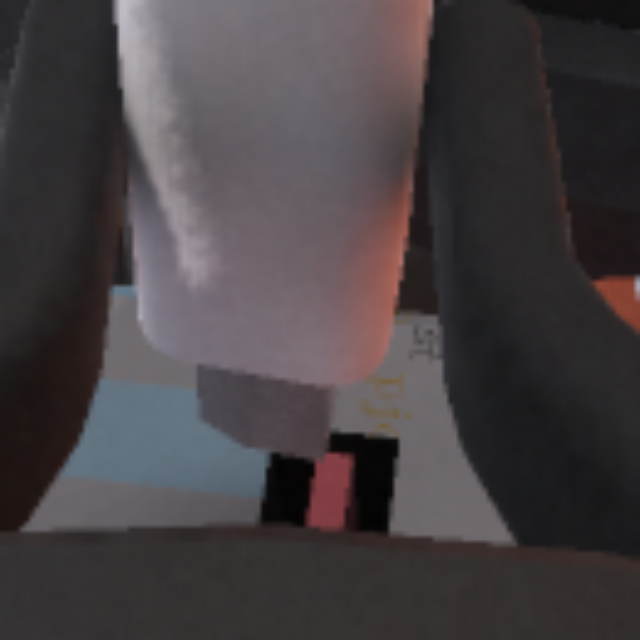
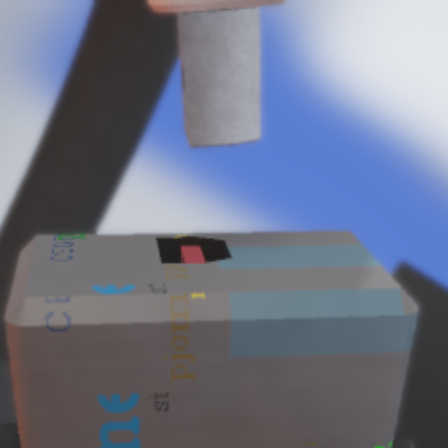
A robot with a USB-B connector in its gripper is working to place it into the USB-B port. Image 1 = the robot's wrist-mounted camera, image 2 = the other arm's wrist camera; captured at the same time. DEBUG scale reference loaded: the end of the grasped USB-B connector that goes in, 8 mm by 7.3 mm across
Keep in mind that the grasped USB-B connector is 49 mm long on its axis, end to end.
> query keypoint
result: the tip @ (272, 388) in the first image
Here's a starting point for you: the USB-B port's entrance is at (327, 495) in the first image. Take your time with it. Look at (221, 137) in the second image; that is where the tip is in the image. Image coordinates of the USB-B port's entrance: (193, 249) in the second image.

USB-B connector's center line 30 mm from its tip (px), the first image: (279, 64)
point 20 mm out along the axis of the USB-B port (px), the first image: (310, 323)
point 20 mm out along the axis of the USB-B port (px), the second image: (197, 50)
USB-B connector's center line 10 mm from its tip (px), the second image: (218, 28)
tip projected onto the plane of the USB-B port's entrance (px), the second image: (217, 250)
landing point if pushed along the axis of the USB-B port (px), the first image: (285, 485)

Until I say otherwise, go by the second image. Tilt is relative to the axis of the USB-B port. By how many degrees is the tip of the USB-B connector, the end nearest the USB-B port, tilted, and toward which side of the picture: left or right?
4° to the right

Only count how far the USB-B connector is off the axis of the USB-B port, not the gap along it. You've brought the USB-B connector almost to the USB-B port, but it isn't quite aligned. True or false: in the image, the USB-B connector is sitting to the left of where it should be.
False

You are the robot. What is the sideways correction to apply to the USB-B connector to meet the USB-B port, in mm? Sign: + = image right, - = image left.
-3 mm

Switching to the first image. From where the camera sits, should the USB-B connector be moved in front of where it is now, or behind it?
in front
